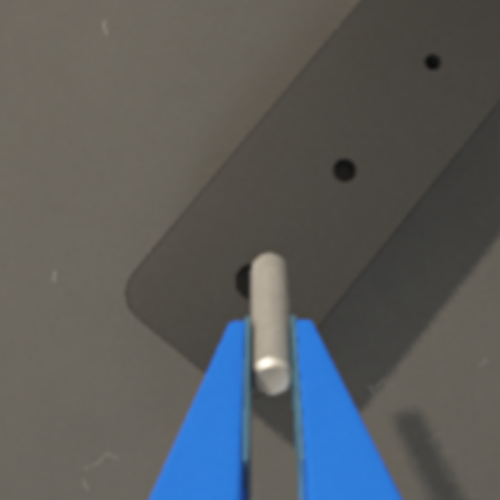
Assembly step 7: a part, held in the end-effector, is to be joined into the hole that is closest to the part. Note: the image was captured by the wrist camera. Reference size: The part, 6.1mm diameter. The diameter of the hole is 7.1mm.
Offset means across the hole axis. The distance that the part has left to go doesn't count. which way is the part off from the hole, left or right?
right
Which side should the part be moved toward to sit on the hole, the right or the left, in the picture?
left
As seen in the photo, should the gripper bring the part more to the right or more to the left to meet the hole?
It should bring it more to the left.
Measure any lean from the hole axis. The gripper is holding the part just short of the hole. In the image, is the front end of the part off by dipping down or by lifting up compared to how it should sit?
up
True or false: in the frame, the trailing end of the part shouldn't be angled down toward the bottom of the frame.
True
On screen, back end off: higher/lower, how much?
Lower, 33.0°
